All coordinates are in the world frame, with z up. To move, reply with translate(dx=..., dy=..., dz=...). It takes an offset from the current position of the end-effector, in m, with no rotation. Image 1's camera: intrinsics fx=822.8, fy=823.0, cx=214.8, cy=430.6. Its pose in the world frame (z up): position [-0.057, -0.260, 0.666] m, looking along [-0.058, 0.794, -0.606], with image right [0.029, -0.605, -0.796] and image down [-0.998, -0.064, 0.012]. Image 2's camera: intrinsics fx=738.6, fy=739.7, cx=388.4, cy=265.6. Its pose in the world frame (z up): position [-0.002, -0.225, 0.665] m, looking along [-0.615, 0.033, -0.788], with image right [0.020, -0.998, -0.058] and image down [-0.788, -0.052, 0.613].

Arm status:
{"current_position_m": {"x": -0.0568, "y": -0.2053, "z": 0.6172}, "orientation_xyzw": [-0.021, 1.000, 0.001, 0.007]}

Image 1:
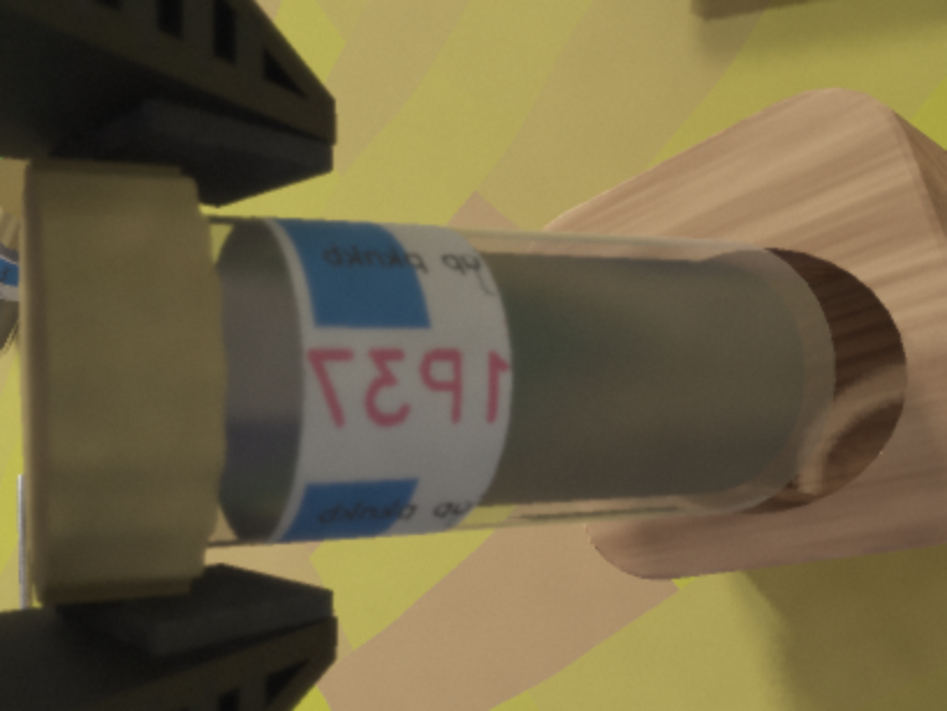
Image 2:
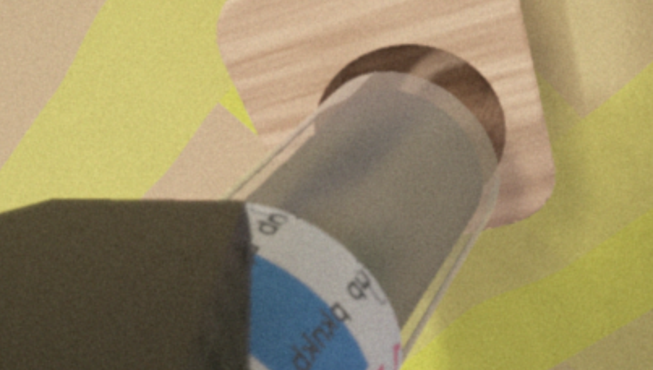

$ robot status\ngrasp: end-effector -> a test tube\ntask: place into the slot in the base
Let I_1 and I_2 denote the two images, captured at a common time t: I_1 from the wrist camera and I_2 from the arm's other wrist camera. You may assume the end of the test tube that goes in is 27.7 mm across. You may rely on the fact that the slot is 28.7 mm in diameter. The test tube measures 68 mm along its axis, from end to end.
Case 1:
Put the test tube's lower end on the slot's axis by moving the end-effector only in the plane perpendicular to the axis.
translate(dx=-0.0002, dy=0.0000, dz=0.0000)
